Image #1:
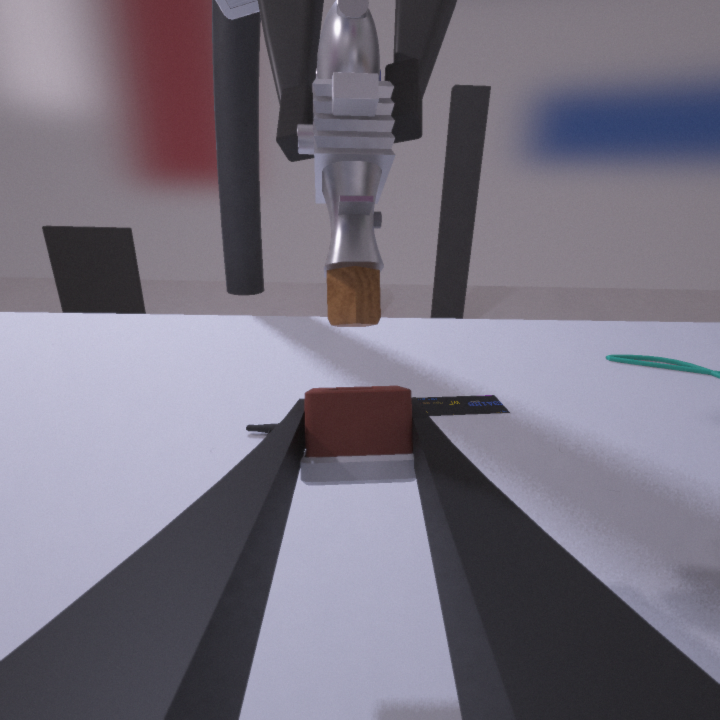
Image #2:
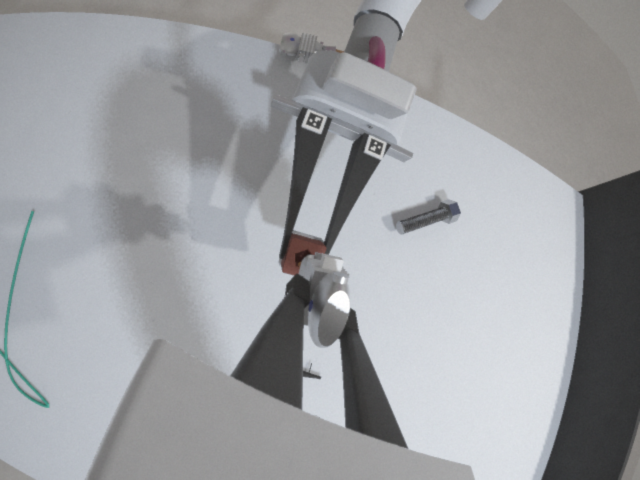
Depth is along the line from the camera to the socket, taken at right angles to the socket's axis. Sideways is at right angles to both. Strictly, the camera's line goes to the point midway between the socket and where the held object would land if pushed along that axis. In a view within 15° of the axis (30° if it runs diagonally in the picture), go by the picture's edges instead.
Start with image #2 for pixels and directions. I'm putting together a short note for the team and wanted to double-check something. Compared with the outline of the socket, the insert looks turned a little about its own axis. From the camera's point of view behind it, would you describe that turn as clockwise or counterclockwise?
Counterclockwise
